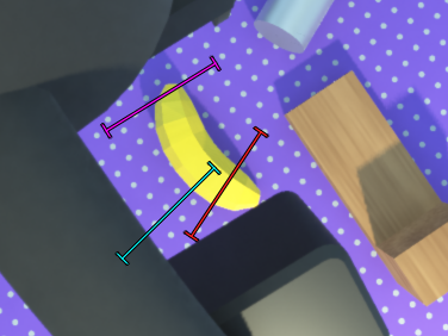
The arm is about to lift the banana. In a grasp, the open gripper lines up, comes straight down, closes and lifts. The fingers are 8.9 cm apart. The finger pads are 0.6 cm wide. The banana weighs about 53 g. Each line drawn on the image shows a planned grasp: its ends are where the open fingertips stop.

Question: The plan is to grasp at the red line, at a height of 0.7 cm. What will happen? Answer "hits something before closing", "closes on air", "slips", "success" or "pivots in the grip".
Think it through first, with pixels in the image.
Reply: Open fingertips: (191, 236) and (260, 131)
Way in: clear.
The fingers overlap it by 2.1 cm from their tips.
Width at the pads: 3.1 cm
Once gripped, the pads press on it head-on.
Weight: about 53 g
Center of mass: (199, 153), 2.8 cm horizontally from the middle of where it's gripped
The pads can hold that.
Answer: success
